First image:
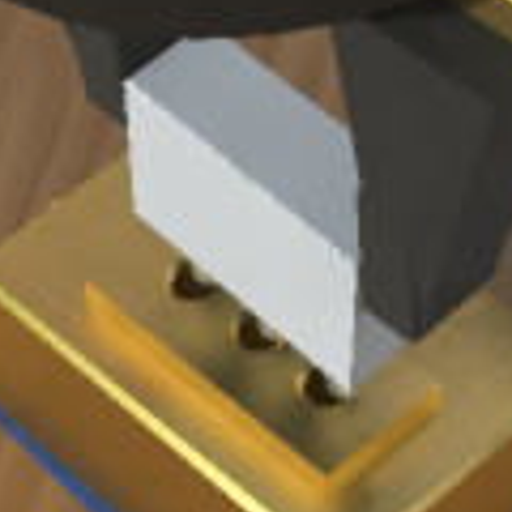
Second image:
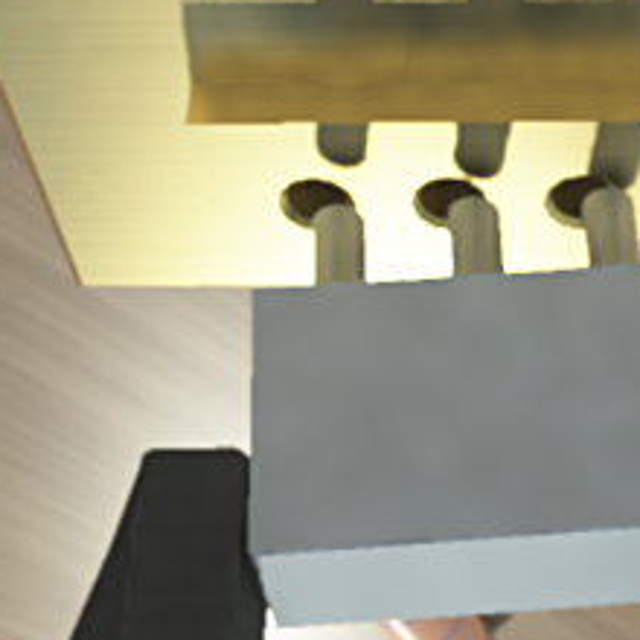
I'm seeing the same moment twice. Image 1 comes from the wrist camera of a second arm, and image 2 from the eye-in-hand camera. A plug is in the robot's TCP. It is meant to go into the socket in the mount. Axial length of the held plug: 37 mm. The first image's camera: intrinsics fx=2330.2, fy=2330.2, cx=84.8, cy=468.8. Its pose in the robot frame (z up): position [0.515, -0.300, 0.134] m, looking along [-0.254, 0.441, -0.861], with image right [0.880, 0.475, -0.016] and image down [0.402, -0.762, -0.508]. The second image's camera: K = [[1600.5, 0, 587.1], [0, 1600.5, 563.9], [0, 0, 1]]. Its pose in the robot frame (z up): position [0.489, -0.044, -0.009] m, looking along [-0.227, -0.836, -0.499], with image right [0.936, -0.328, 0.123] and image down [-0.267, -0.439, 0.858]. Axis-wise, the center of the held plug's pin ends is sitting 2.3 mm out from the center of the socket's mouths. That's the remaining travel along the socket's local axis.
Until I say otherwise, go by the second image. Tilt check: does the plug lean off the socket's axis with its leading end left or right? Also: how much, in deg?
left, 4°
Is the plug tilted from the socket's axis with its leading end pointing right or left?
left
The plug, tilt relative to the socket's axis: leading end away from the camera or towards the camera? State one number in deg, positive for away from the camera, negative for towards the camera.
-2
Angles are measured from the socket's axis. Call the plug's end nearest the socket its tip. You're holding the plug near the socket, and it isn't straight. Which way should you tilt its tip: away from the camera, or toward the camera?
away
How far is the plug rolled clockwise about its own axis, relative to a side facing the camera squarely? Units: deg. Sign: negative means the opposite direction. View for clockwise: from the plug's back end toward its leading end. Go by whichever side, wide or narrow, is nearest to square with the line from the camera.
0
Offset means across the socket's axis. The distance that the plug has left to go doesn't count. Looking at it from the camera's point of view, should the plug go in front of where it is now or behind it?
behind
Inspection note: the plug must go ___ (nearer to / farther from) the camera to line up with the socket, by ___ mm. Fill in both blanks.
Farther from, 1.3 mm
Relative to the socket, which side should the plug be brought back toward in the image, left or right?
Left
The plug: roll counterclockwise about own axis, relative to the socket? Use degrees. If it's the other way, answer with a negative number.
0
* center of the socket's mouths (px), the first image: [258, 330]
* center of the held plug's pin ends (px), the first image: [277, 324]
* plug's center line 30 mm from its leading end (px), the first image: [278, 176]
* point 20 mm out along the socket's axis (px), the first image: [254, 226]
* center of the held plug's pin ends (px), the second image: [474, 214]
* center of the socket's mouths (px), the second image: [450, 204]
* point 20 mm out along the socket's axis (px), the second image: [444, 382]
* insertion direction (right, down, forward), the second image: [-0.02, -0.86, 0.50]
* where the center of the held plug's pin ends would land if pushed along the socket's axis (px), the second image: [474, 195]
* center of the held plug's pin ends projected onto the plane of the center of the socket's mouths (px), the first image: [277, 335]
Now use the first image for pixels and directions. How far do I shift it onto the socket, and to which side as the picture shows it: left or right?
2.4 mm to the left
